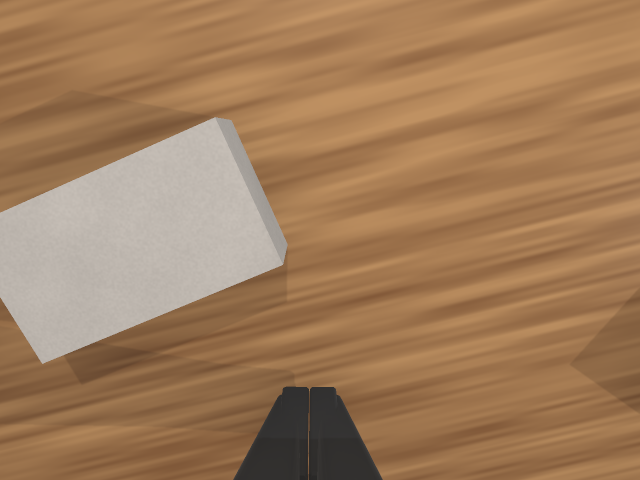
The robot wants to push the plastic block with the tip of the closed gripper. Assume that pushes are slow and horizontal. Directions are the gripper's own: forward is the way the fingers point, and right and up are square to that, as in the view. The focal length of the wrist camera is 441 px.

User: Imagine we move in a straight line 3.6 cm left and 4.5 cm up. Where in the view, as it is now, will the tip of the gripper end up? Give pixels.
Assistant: (170, 263)

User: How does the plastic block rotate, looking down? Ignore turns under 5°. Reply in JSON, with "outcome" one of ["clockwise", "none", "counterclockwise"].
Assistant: {"outcome": "none"}

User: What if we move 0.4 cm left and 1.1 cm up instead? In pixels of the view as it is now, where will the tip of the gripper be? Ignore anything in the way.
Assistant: (293, 382)
